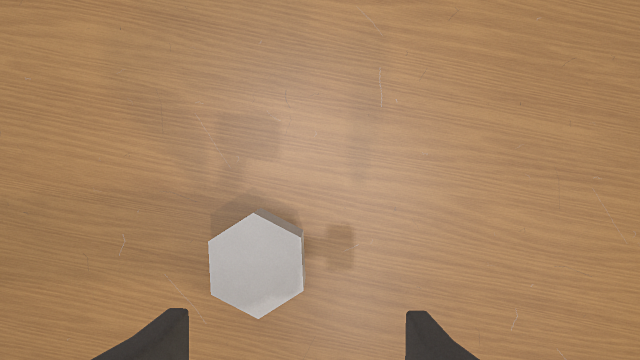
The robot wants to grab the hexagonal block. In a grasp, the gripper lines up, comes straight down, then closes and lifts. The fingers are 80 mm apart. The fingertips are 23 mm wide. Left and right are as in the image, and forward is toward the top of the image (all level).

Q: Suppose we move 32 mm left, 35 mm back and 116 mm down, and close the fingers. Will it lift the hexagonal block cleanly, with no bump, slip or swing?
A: No.

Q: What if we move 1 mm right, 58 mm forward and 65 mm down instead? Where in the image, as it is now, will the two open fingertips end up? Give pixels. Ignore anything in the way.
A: (232, 178) and (383, 179)

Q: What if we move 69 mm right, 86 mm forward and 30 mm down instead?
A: (366, 116) and (550, 117)

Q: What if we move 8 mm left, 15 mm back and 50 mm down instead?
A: (206, 325) and (367, 327)

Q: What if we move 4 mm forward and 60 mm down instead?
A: (227, 282) and (381, 283)
